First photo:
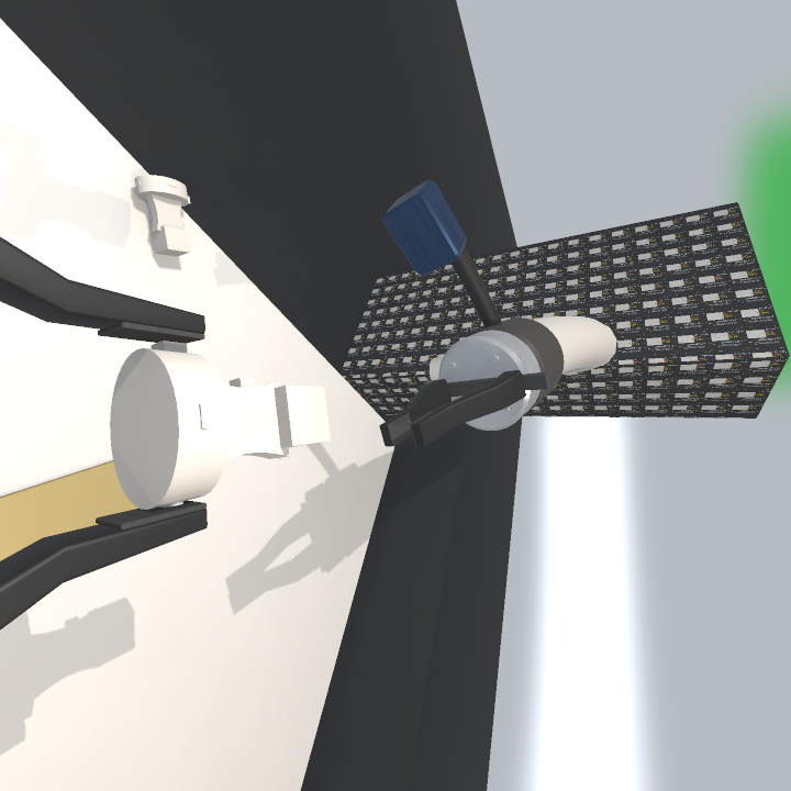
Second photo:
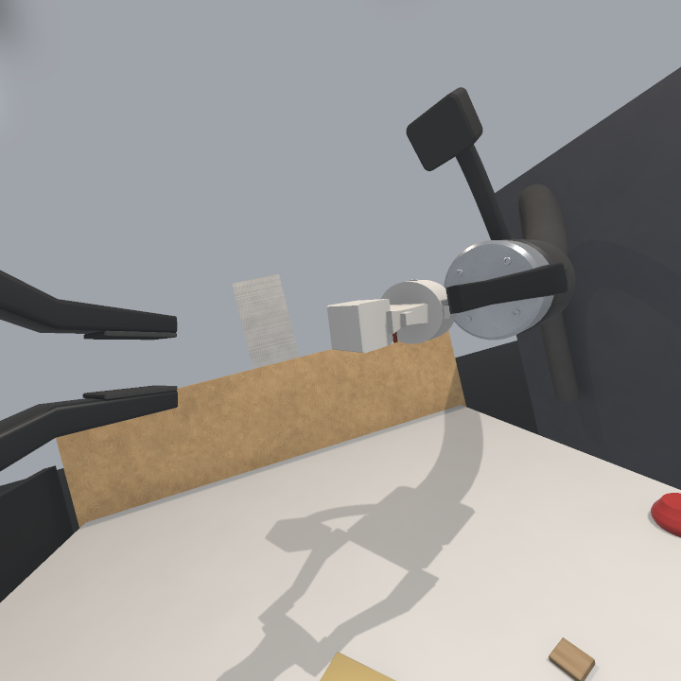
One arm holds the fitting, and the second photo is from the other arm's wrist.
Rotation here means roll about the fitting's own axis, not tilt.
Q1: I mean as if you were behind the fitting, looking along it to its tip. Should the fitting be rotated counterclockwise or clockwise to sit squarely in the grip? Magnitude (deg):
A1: 7° clockwise
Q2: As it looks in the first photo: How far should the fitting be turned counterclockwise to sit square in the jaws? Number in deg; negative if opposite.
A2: -7
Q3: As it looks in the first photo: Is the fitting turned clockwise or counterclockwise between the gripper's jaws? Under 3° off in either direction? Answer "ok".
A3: Counterclockwise
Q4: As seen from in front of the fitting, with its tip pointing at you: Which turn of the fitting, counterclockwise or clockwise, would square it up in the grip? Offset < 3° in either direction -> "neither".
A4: Counterclockwise
